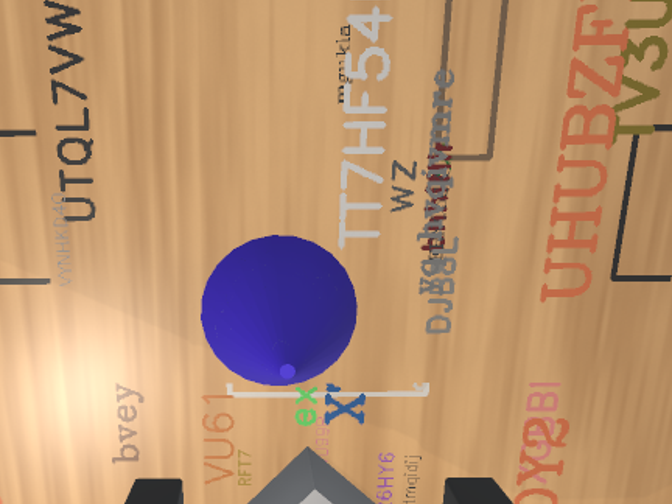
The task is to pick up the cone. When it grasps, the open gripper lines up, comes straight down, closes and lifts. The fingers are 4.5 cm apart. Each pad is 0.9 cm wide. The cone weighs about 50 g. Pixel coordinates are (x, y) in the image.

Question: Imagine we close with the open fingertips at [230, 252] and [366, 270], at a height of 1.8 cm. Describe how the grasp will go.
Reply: A finger catches its edge, and pushes it aside.
